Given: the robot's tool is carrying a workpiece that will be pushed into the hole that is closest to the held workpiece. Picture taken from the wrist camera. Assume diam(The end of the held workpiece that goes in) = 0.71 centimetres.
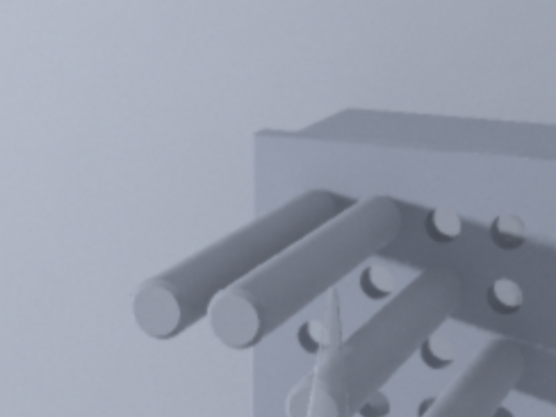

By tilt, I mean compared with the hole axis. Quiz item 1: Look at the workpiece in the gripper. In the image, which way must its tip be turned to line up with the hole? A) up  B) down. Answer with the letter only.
B

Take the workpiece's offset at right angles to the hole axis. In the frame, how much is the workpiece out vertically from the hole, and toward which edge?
4 mm, toward the top edge

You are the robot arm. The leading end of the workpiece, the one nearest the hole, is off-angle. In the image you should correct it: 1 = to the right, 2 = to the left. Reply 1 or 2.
1

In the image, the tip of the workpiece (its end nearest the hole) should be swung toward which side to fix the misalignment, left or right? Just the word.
right

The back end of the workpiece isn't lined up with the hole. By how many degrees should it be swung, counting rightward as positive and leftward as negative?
-18°
